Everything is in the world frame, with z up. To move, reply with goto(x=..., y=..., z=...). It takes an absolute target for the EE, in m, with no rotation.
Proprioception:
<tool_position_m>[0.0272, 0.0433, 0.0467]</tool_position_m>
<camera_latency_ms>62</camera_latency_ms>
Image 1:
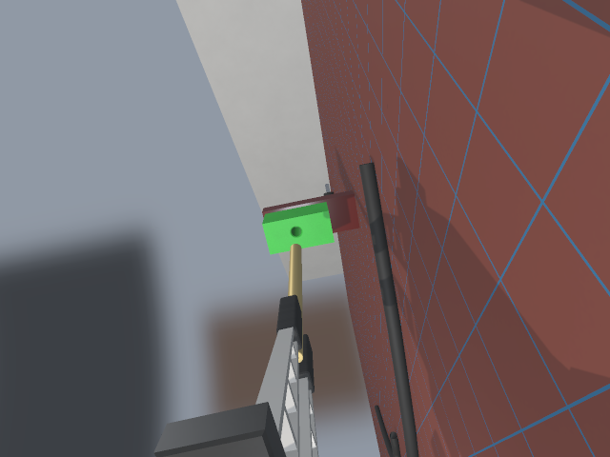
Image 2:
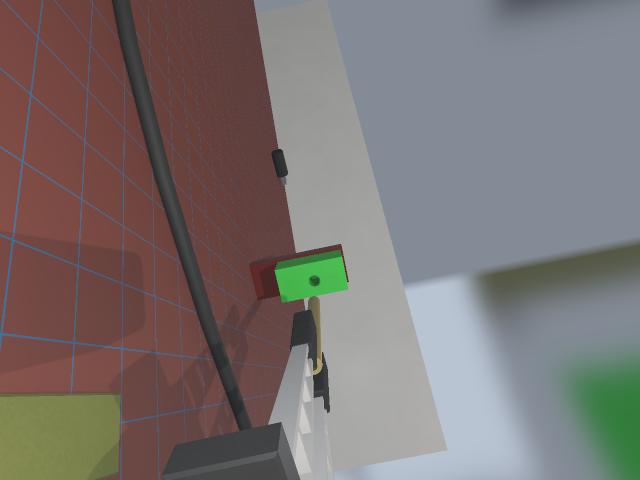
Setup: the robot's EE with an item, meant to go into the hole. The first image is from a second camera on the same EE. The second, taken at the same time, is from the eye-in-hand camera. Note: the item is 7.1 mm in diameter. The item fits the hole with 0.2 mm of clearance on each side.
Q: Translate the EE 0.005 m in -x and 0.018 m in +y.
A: goto(x=0.0222, y=0.0613, z=0.0467)
